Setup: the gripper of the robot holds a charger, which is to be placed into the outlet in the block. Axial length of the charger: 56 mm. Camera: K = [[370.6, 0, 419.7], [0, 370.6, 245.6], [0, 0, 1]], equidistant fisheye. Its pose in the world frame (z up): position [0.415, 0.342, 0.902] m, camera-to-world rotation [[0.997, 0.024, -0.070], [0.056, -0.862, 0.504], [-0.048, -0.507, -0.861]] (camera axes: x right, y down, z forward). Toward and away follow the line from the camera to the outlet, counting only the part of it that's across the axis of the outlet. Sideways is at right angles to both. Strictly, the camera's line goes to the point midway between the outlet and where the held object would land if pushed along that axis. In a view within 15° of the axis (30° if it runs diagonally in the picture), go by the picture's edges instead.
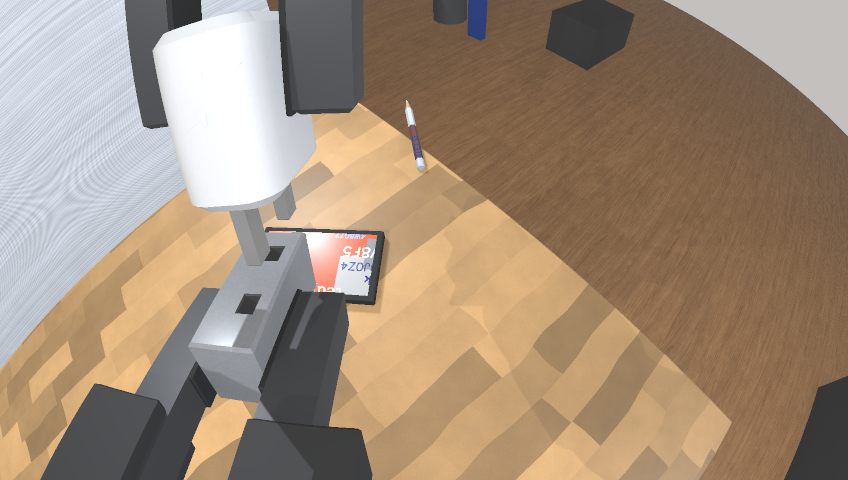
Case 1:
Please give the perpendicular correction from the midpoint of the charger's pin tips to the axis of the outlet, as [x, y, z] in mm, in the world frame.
[-3.8, -5.4, 2.6]
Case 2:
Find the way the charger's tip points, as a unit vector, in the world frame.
[0.02, -0.43, -0.90]
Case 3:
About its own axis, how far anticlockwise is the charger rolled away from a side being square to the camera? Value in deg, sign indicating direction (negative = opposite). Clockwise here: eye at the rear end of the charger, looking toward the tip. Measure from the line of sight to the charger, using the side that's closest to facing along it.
-29
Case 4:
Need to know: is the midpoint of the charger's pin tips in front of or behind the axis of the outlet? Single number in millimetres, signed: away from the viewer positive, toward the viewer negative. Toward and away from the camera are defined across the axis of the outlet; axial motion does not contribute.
3.0
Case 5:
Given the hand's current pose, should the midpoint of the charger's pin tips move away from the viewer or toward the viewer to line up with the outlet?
toward
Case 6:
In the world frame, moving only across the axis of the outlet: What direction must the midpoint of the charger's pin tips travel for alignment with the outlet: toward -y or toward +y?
-y
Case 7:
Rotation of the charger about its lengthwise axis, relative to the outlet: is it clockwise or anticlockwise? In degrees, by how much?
2° clockwise
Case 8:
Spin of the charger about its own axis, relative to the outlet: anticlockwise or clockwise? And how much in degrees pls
2° clockwise
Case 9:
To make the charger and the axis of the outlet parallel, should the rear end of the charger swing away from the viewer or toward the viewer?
toward
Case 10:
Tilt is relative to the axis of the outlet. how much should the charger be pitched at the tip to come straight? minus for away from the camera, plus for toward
-2°
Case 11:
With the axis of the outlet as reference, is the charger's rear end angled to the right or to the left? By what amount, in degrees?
2° left
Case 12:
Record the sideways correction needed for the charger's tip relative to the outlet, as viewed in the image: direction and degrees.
Left, 2°
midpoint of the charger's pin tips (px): (274, 235)
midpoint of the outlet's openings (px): (261, 276)
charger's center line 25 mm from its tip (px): (252, 147)
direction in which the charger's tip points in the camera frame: [0.04, 0.83, 0.56]
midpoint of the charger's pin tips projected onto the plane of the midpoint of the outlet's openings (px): (281, 264)
